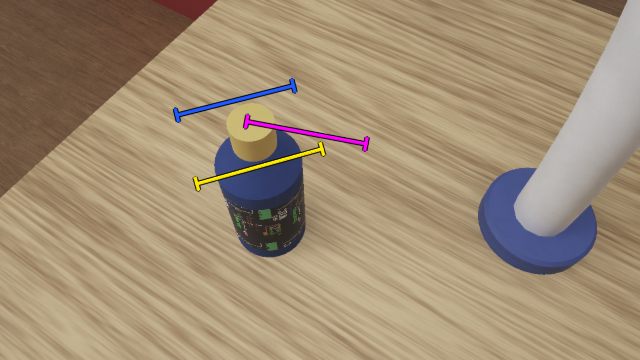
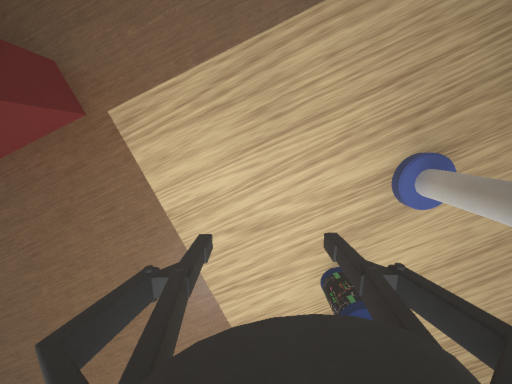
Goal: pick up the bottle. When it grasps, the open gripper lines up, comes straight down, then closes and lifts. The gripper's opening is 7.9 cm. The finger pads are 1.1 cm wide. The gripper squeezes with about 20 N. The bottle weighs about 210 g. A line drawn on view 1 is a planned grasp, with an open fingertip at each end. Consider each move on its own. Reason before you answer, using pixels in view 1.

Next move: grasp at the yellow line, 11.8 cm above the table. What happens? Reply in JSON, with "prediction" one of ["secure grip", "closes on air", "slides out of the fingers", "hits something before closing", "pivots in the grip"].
Open fingertips: [196, 183] and [321, 148]
Way in: clear.
The fingers overlap it by 2.4 cm from their tips.
They meet a corner or a slope.
That's too steep for friction to hold.
Answer: {"prediction": "slides out of the fingers"}

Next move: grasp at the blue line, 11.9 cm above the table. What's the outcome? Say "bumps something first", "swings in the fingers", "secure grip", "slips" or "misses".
Open fingertips: [176, 115] and [293, 85]
Way in: clear.
Between the pads: nothing. They close 1.8 cm to the side of it.
Answer: misses
